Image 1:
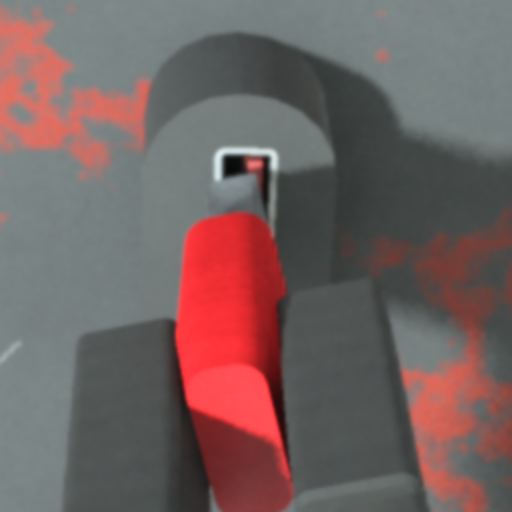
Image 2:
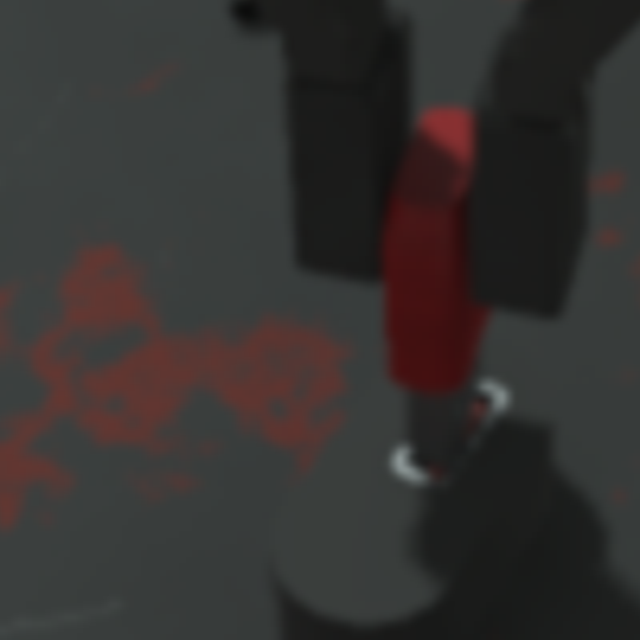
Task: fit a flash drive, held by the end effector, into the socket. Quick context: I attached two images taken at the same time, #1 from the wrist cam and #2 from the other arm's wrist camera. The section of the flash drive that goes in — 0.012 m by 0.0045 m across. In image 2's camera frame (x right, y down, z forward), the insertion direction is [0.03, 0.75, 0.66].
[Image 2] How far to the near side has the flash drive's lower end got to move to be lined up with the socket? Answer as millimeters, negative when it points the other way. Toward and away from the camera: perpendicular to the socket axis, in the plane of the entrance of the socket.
-0.9
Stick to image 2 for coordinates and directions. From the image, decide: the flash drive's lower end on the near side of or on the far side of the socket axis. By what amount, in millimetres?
Near side, 0.9 mm
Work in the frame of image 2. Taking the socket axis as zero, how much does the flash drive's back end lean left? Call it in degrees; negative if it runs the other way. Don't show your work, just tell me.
0
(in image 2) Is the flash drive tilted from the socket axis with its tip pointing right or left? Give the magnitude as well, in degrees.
0°
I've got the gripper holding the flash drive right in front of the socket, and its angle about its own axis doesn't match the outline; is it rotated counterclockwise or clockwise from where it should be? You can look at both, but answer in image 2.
It's rotated 14° counterclockwise from where it should be.
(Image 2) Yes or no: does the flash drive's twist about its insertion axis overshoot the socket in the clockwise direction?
No
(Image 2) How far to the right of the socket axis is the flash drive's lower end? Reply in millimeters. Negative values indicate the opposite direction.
-0.5
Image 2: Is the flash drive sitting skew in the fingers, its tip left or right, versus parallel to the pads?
Right
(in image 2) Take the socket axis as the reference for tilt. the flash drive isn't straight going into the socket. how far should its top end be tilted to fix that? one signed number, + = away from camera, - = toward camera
-5°
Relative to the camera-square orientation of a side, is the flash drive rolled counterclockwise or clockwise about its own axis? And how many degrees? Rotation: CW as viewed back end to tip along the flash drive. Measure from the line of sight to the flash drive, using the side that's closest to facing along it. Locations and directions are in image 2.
Clockwise, 15°
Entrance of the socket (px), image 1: (244, 209)
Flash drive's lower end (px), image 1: (245, 232)
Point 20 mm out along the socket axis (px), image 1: (252, 335)
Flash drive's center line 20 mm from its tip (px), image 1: (242, 346)
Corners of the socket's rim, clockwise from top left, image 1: (221, 153), (271, 153), (266, 263), (217, 262)
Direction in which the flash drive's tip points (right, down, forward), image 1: [0.04, -0.34, 0.94]
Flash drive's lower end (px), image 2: (445, 421)
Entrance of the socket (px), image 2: (450, 430)
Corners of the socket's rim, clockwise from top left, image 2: (459, 378), (501, 396), (441, 484), (398, 464)
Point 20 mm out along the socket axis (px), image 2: (449, 294)
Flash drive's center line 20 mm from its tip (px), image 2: (442, 269)
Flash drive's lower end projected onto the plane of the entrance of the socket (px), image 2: (445, 437)
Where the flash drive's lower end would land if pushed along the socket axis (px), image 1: (244, 218)
